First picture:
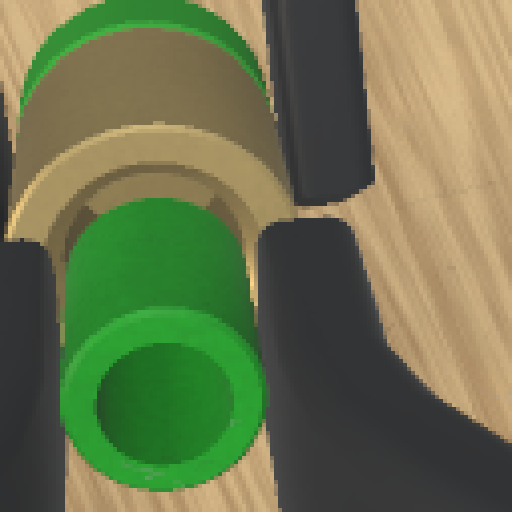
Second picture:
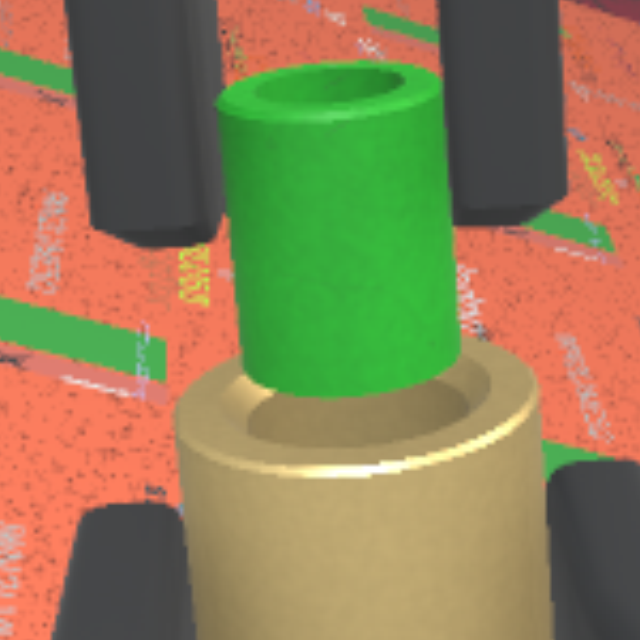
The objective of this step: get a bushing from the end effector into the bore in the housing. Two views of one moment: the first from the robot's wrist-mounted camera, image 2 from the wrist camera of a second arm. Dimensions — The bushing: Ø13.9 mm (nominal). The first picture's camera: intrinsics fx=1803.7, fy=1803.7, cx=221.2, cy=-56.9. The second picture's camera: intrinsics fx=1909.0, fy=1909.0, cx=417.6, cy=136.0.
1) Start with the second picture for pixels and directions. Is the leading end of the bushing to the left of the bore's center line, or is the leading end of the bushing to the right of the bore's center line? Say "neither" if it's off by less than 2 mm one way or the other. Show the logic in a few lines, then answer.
Leading end at (351, 354), bore at (355, 391)
Gap along the axis ≈ 2.5 mm
Pushed straight in, it lands at (354, 391)
Its miss has a component of 0.9 px left
Scale that way ≈ 15.72 px/mm
Offset = 0.9 / 15.72 = 0.1 mm
So: neither

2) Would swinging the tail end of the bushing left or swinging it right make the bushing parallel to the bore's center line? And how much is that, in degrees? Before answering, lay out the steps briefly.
Leading end at (351, 354)
10 mm back along its center line: (339, 203)
If it were straight, that would be at (339, 203)
The difference has a component of 0.1 px right
At about 16.15 px/mm, that's 0.1 / 16.15 = 0.0 mm
Its tail end leans asin(0.0 / 10) = 0° that way
So: 0°
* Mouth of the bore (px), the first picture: (154, 265)
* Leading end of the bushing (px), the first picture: (156, 281)
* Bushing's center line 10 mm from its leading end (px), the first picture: (160, 347)
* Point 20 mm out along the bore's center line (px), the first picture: (163, 403)
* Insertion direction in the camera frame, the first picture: [-0.07, -0.29, 0.95]
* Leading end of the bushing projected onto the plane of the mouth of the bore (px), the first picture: (155, 265)
